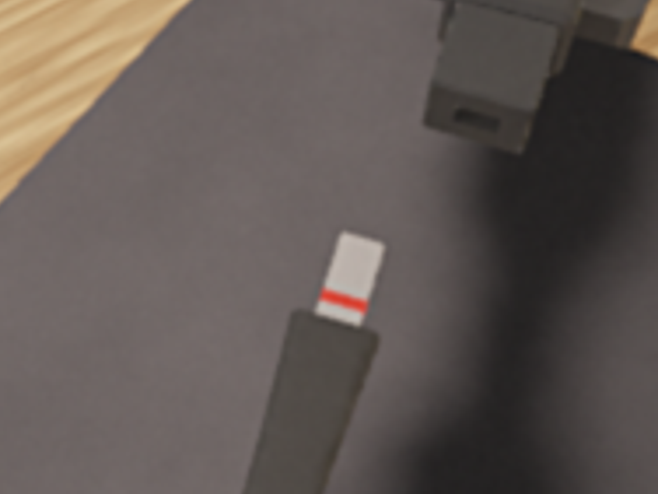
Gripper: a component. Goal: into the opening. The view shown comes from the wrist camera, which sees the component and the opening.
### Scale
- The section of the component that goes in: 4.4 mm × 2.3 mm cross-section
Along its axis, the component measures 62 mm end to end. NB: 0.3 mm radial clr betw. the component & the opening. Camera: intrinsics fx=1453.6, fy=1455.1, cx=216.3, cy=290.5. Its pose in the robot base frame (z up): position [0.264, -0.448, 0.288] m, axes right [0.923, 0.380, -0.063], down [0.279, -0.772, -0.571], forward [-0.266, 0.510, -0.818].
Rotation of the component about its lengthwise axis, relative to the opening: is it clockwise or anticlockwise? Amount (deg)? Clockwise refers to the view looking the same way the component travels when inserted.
Hard to tell from this view: probably between 32° clockwise and 5° anticlockwise. A closer look or another angle would help.
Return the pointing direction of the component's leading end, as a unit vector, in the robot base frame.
[-0.06, 0.99, 0.14]
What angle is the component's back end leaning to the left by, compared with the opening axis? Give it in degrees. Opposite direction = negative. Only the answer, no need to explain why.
-1
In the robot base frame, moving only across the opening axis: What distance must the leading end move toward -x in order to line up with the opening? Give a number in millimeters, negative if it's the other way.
-7
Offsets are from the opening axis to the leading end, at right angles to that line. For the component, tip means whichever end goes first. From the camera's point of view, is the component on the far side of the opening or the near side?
The near side
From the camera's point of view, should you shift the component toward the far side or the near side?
The far side
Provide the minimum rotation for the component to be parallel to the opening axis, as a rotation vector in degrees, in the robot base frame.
[1, 0, -1]
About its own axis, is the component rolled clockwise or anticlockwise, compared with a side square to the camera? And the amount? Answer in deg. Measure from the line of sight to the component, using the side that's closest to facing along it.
Unclear from this view: probably between 4° clockwise and 33° anticlockwise. A closer look or another angle would help.
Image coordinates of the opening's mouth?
(476, 119)
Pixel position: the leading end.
(362, 243)
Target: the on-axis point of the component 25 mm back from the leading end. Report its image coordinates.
(290, 468)
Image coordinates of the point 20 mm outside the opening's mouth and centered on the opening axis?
(424, 280)
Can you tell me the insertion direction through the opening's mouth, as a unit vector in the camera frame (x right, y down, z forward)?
[0.33, -0.86, 0.39]
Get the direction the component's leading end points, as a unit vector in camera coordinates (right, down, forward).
[0.31, -0.86, 0.41]
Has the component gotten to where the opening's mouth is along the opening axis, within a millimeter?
no
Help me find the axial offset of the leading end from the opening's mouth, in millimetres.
19 mm
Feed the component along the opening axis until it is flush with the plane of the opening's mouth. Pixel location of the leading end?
(414, 91)
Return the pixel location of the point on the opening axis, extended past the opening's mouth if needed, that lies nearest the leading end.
(427, 272)
